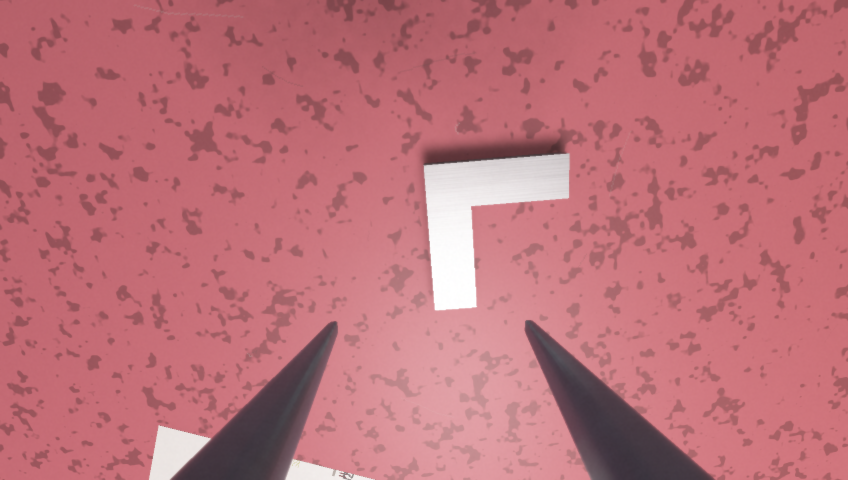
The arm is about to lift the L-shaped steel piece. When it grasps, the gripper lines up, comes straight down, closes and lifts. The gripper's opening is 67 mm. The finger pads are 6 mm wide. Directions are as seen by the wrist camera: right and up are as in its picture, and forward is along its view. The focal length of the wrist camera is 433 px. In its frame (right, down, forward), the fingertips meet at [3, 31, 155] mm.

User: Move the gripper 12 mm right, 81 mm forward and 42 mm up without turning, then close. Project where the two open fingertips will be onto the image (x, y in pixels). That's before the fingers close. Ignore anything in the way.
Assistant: [388, 220] and [511, 219]

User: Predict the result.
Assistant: It's held firmly, and lifts cleanly.

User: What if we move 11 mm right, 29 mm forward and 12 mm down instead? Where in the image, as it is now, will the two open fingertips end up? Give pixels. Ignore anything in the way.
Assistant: [377, 341] and [534, 340]

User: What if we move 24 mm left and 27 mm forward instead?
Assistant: [293, 314] and [453, 313]

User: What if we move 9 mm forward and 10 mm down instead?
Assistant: [342, 349] and [519, 348]

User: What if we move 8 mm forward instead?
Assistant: [341, 323] and [520, 321]

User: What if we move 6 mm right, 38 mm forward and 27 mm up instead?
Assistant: [368, 250] and [518, 249]

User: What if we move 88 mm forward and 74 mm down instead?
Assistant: [369, 427] and [488, 426]

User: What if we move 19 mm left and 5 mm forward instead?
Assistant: [288, 324] and [470, 323]
